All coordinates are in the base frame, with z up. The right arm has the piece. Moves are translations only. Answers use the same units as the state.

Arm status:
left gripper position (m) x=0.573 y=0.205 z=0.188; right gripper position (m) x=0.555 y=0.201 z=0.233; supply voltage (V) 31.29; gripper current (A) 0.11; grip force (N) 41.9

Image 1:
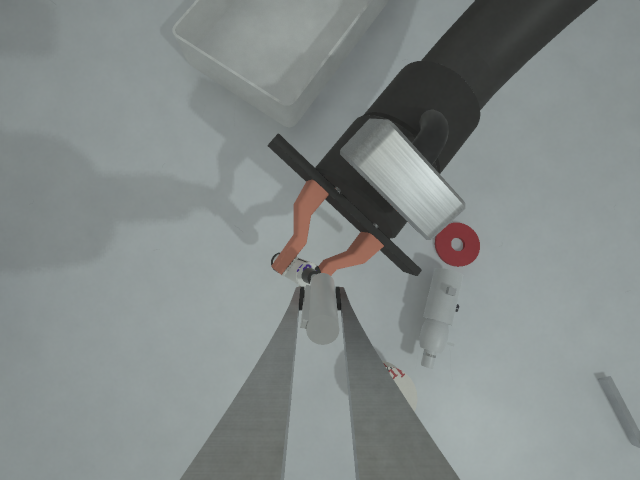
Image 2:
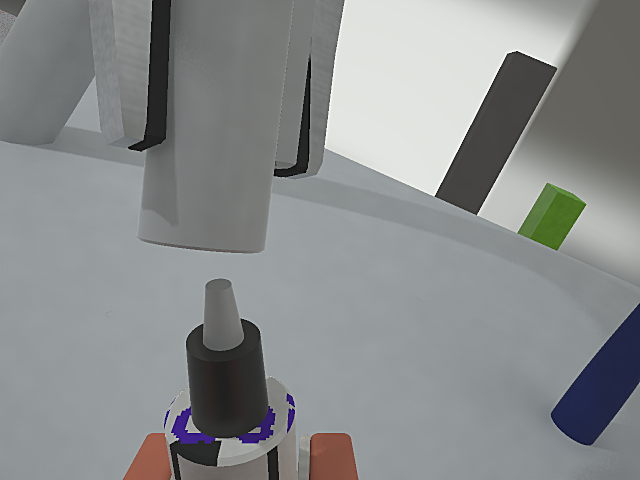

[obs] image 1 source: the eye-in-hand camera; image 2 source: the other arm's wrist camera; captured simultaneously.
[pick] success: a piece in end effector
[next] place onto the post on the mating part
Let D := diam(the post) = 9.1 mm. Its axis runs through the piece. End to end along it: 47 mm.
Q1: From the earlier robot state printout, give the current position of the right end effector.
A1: x=0.555 y=0.201 z=0.233
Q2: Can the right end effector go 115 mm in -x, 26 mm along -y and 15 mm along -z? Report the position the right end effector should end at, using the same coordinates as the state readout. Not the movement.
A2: x=0.440 y=0.175 z=0.218
